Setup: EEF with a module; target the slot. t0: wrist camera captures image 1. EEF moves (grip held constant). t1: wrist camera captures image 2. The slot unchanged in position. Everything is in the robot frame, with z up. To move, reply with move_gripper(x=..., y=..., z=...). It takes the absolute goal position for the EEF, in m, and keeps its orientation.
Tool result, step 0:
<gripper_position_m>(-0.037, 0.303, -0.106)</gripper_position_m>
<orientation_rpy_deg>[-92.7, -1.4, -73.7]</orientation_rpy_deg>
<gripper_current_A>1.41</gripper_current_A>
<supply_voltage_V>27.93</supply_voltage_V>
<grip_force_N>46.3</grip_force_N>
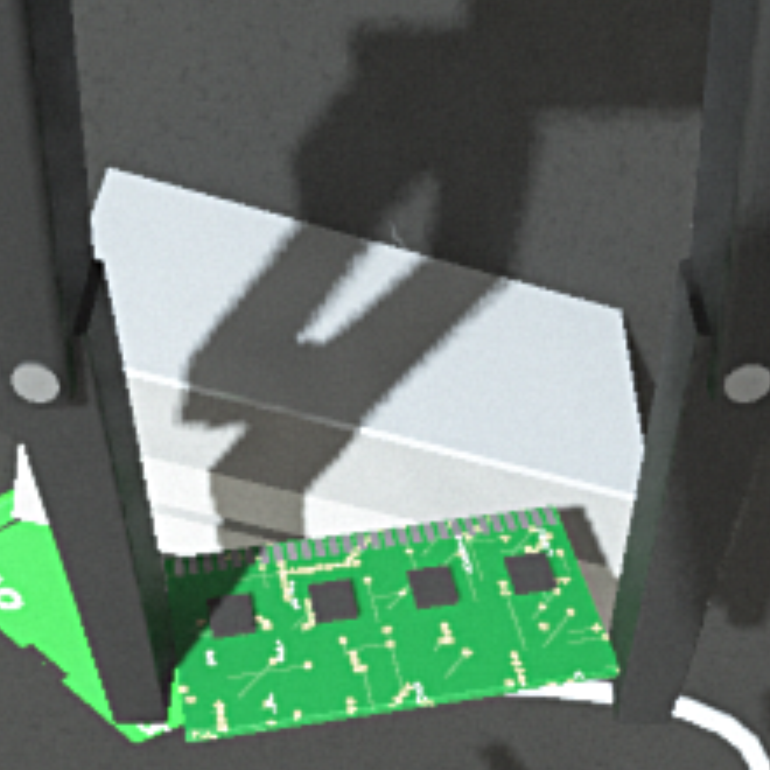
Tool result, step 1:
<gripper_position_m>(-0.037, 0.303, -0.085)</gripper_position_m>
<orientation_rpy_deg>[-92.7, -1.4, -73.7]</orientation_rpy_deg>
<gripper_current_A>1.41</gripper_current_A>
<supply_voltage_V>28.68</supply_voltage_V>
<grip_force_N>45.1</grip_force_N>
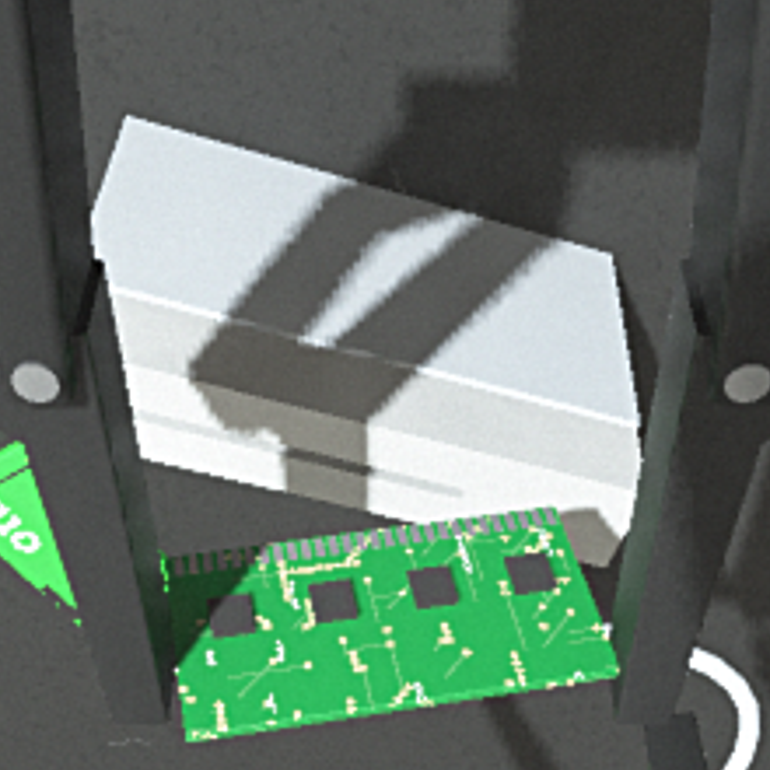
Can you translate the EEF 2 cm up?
move_gripper(x=-0.037, y=0.303, z=-0.065)
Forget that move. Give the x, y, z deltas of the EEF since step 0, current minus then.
(0.000, 0.000, 0.021)
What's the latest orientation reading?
[-92.7, -1.4, -73.7]
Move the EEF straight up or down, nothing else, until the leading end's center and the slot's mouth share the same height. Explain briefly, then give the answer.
Now at (-0.037, 0.303, -0.085)
Move by (0.000, 0.000, -0.029)
x: -0.037 + 0.000 = -0.037
y: 0.303 + 0.000 = 0.303
z: -0.085 - 0.029 = -0.114
Final answer: move_gripper(x=-0.037, y=0.303, z=-0.114)
